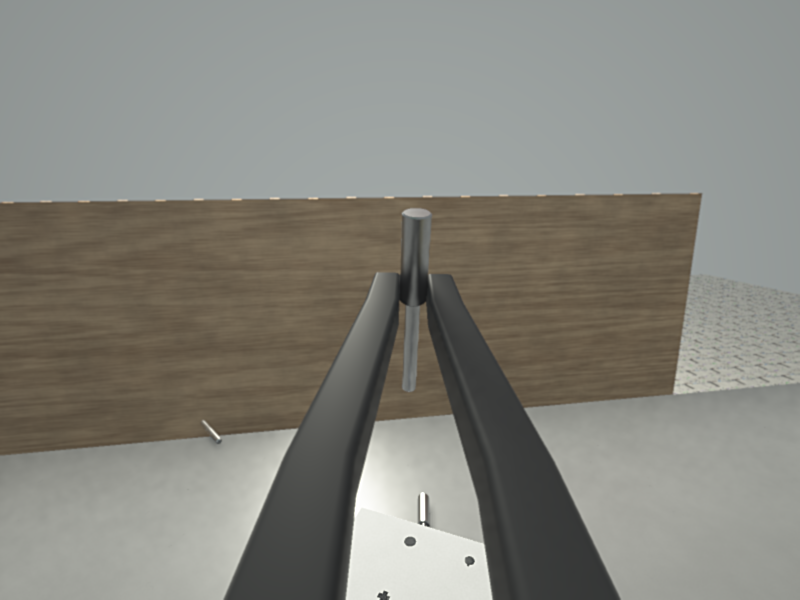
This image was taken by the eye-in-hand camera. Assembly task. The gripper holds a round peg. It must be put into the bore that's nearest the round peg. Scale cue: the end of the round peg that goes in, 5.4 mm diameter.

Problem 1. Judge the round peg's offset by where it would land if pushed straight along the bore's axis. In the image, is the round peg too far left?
No
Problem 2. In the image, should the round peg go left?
Yes
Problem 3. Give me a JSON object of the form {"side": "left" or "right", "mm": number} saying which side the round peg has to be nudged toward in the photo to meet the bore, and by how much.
{"side": "left", "mm": 3.0}
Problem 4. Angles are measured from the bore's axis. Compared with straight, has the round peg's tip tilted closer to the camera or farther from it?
Farther from the camera.
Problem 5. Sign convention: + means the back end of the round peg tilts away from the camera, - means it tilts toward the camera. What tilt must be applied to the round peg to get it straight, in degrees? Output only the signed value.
+11
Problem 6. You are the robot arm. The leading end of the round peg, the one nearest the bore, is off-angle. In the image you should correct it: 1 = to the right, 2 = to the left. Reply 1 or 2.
1
